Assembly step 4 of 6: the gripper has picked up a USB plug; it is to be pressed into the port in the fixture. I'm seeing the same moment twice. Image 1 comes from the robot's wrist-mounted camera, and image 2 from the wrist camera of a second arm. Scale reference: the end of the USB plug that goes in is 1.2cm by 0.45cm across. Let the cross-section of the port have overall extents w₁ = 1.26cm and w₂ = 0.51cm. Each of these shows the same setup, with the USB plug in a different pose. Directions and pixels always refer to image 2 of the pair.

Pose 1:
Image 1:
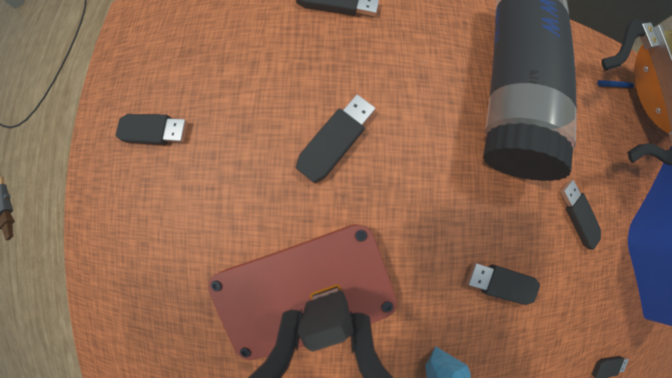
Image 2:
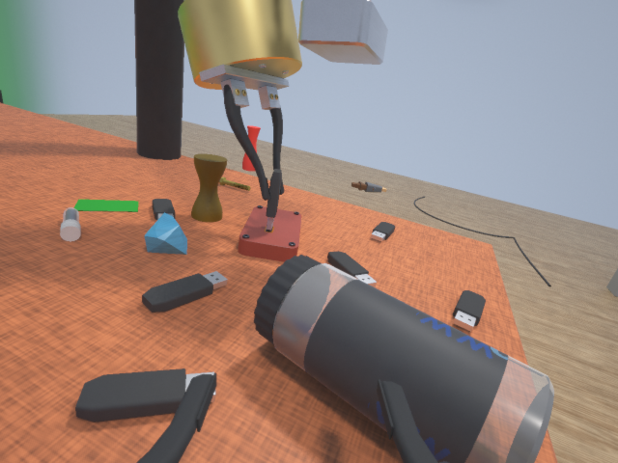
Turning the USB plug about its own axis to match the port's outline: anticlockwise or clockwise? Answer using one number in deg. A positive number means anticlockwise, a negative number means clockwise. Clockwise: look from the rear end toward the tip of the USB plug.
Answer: 0
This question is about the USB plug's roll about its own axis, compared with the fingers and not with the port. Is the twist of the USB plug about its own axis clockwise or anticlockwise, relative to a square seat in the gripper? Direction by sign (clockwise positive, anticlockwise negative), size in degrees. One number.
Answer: -23
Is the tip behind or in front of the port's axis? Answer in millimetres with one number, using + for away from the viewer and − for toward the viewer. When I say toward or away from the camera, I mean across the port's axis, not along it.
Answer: -0.2
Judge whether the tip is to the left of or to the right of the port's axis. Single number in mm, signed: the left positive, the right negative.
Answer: 0.0
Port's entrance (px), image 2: (269, 229)
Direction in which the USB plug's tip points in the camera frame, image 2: [-0.17, 0.91, 0.38]

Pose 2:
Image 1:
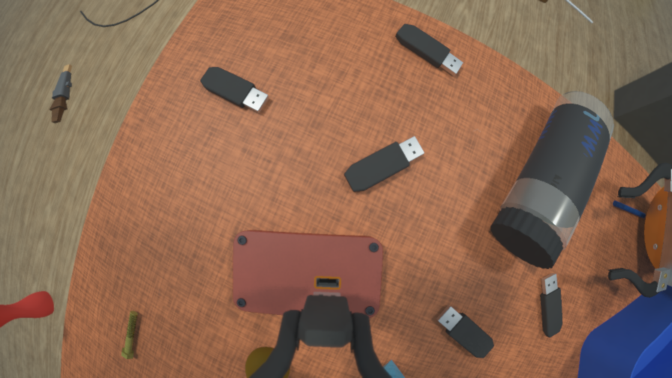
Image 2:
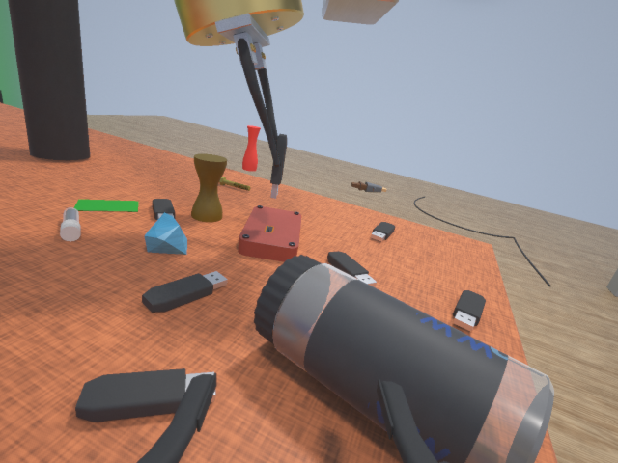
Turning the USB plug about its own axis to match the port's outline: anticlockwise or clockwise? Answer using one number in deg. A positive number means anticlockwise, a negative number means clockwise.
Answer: 0
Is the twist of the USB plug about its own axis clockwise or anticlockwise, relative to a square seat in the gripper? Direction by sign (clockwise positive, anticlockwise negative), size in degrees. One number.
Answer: 0
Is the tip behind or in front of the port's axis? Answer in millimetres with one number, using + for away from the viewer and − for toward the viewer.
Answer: 0.0
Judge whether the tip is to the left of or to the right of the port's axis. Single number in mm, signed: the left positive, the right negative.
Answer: 0.0
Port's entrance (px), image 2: (269, 229)
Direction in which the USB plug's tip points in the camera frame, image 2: [-0.17, 0.91, 0.38]
